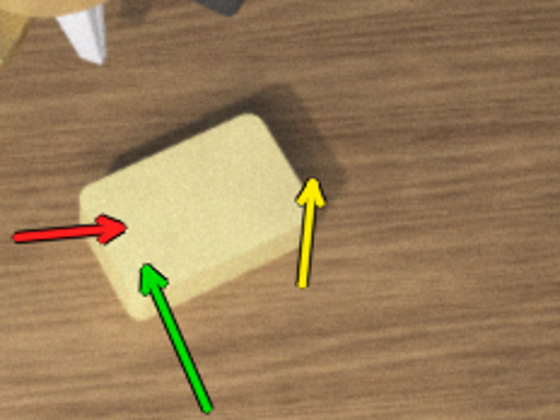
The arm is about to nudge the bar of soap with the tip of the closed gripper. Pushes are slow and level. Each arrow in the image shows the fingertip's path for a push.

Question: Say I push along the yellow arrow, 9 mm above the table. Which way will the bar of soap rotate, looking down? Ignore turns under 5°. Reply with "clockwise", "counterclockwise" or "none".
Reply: counterclockwise
